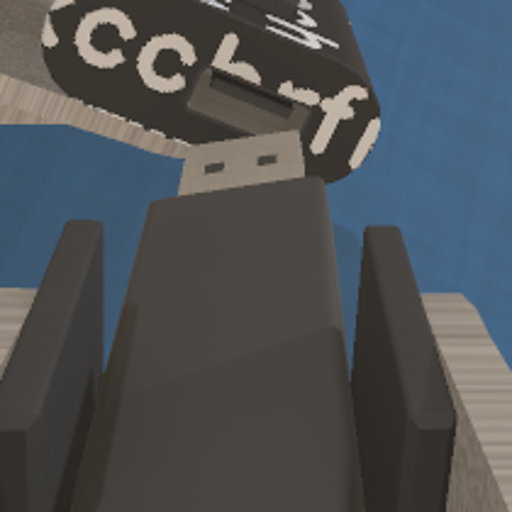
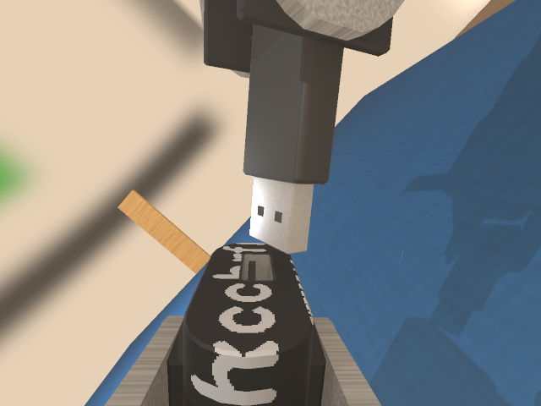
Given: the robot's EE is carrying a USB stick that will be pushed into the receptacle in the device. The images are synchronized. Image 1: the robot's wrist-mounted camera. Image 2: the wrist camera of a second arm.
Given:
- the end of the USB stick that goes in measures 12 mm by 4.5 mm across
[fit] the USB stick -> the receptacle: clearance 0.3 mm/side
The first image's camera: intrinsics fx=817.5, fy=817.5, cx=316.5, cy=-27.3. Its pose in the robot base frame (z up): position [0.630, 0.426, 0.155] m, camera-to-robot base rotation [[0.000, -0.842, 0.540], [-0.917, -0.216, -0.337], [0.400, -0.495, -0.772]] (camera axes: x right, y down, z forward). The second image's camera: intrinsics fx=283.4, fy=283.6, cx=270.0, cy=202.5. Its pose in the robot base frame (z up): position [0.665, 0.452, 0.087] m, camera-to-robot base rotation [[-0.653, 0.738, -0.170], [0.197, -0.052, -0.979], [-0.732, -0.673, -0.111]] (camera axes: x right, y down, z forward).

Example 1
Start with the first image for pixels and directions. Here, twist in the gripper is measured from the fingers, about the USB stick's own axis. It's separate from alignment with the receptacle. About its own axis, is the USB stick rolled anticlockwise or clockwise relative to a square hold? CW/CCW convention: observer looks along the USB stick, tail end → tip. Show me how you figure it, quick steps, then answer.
Across its tip, its midline runs from x=190, y=163 to x=301, y=147
Square in the fingers, that would run from x=189, y=153 to x=302, y=157
So it's rolled about 12° anticlockwise
Final answer: anticlockwise
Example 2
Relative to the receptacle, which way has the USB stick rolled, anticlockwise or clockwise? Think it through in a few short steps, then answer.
Across its tip, its midline runs from x=190, y=163 to x=301, y=147
Matched to the receptacle, that would run from x=194, y=135 to x=296, y=175
So it's rolled about 34° anticlockwise
Final answer: anticlockwise
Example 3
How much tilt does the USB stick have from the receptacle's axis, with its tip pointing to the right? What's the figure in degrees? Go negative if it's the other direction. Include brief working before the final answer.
Tip at x=246, y=155
30 mm back along its center line: x=232, y=363
If it were straight, that would be at x=240, y=350
The difference has a component of 8.0 px to the left
At about 13.97 px/mm, that's 8.0 / 13.97 = 0.6 mm
Its tail end leans asin(0.6 / 30) = 1° that way, so its tip points to the right
Final answer: 1
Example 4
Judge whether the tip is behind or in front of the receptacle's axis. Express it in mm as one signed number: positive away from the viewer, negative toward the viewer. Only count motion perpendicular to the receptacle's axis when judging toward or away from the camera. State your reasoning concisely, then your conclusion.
The first image: tip at x=246, y=155, receptacle at x=248, y=108
The second image: tip at x=276, y=243, receptacle at x=257, y=265
Let g be the gap along the axis, d the offset away from the first image's camera, and s the offset to the right in the first image
s ≈ -0.1 mm
In the first image it looks 5.0 mm out along the axis: 0.4 g + 0.91 d = 5.0
In the second image it looks 4.2 mm out along the axis: 0.93 g + 0.15 d + 0.33 s = 4.2
Solving: g = 3.9 mm, d = 3.8 mm
Final answer: 3.8
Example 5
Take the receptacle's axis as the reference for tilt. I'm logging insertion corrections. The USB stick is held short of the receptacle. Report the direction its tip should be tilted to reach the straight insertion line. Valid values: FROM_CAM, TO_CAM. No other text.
FROM_CAM
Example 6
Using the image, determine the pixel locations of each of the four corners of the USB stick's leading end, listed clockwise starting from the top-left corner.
x=186, y=145, x=298, y=128, x=304, y=165, x=194, y=182
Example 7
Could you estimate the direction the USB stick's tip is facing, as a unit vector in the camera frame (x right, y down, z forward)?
[-0.05, -0.29, 0.96]
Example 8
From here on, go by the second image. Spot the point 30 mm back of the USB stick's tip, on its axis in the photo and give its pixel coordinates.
x=291, y=73
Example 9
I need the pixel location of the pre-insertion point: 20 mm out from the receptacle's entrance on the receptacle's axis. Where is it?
x=261, y=155
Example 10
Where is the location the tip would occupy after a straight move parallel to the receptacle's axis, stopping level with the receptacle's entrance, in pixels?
x=275, y=263
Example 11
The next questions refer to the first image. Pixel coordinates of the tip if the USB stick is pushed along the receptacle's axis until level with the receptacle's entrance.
x=246, y=138
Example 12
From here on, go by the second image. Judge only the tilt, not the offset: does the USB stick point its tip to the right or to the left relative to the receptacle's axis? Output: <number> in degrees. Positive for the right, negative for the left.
-2
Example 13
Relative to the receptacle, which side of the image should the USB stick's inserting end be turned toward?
Right
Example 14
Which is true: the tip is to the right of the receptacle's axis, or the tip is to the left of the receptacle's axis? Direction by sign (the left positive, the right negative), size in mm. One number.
-3.3
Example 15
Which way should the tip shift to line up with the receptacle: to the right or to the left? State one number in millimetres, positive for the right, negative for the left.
-3.3
